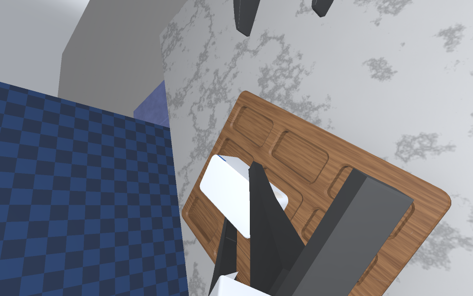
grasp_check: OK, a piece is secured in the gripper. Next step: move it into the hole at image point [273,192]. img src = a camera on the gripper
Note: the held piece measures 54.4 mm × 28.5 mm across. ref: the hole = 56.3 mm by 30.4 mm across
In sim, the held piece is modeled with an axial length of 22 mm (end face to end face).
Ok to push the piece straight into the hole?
No. Swing the piece's back end 3 degrees up in the image, pivoting on its leading end. Shift the piece 0.8 mm up in the image and 32.4 mm farther from the camera. Then guide it straight in.

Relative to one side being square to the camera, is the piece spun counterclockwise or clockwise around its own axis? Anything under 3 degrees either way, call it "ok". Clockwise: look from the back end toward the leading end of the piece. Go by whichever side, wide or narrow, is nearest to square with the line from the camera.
Clockwise
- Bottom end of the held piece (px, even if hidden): (251, 192)
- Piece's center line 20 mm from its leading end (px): (231, 192)
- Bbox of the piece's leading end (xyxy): [221, 156, 289, 234]
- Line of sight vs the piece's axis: 39 degrees
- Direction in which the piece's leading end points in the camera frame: [0.67, 0.11, 0.73]
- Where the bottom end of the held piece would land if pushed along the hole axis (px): (303, 196)
